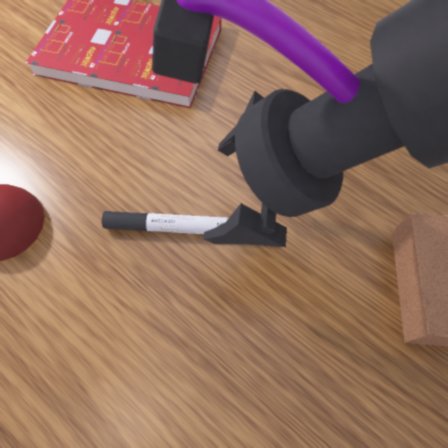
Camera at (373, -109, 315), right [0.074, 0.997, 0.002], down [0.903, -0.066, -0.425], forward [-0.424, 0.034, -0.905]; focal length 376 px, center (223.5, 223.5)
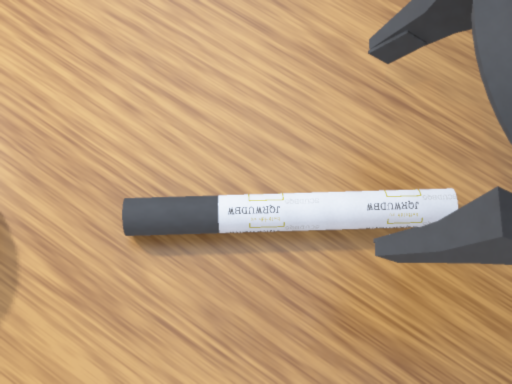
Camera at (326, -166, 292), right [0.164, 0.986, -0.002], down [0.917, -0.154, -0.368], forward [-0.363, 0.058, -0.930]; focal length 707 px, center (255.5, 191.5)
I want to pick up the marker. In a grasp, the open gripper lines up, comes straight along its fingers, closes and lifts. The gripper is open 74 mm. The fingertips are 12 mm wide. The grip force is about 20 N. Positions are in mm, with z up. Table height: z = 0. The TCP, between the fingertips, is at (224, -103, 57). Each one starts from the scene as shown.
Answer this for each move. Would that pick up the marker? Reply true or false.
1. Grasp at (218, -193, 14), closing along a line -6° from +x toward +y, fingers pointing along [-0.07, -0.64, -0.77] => true
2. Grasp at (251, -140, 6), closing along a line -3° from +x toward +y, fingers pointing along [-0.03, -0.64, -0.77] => true
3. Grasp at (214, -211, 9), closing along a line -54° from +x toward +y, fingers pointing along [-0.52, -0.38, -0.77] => false
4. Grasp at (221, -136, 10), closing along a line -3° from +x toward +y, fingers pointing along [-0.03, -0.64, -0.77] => true
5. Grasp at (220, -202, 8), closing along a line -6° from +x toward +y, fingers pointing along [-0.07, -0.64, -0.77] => true
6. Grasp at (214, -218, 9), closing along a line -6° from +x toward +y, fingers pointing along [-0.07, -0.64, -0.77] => false
